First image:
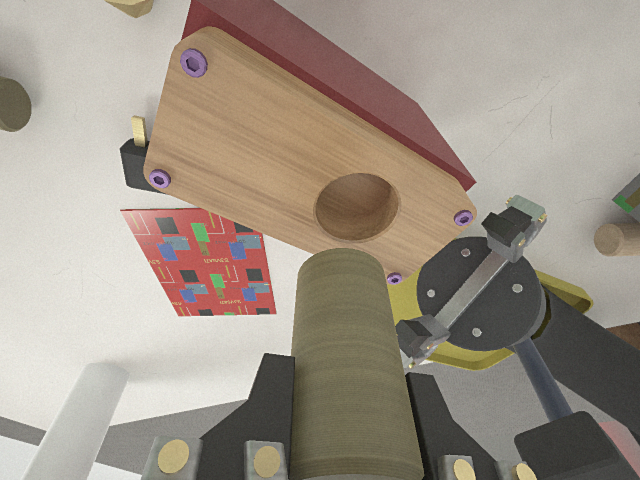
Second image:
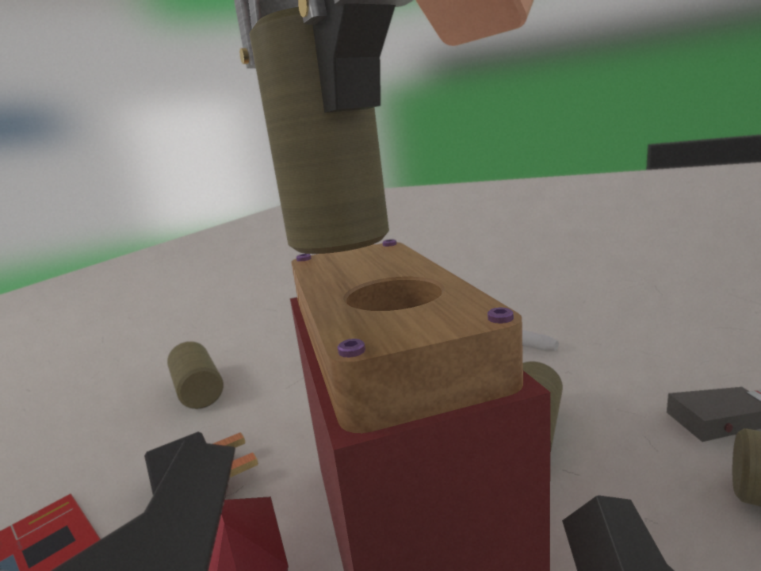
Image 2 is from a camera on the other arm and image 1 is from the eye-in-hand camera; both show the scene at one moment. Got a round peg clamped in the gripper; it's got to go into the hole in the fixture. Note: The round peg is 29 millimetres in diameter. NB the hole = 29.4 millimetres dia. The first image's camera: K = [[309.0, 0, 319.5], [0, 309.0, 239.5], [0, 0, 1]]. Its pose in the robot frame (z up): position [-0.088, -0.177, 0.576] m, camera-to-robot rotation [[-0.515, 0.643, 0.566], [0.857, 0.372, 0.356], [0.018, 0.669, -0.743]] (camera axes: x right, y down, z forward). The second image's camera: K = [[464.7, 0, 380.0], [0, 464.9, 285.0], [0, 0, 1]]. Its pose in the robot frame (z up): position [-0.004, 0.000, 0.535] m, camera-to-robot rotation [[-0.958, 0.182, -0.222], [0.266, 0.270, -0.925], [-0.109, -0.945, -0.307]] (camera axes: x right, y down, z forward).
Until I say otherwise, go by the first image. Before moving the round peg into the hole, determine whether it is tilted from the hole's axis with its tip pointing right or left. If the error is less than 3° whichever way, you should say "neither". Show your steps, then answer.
Tip at (340, 275)
50 mm back along its center line: (350, 448)
If it were straight, that would be at (356, 448)
The difference has a component of 5.9 px left
At about 4.62 px/mm, that's 5.9 / 4.62 = 1.3 mm
Its tail end leans asin(1.3 / 50) = 1° that way, so its tip points right
=> neither
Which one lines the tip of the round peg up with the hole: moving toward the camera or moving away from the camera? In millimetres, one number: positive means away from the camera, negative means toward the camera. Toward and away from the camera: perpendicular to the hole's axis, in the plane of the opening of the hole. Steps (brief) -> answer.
The first image: tip at (340, 275), hole at (356, 211)
The second image: tip at (339, 243), hole at (393, 292)
Let g be the gap along the axis, d the offset away from the first image's camera, and s the offset to the right in the first image
s ≈ -8.4 mm
In the first image it looks 20.1 mm out along the axis: 0.61 g + 0.79 d + 0.05 s = 20.1
In the second image it looks 15.5 mm out along the axis: 0.95 g - 0.27 d - 0.19 s = 15.5
Solving: g = 18.1 mm, d = 12.0 mm
=> -12.0
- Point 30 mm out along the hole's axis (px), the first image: (368, 275)
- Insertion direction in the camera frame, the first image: [-0.02, -0.67, 0.74]
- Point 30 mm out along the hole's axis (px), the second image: (383, 193)
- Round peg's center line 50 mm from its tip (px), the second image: (311, 51)
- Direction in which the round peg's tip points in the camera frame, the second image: [0.12, 0.95, 0.28]
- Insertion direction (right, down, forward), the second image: [0.11, 0.95, 0.31]
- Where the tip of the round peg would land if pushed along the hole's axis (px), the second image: (348, 302)
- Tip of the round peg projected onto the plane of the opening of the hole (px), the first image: (337, 239)
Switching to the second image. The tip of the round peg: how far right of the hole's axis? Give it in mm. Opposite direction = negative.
-14.0
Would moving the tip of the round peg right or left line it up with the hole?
Right
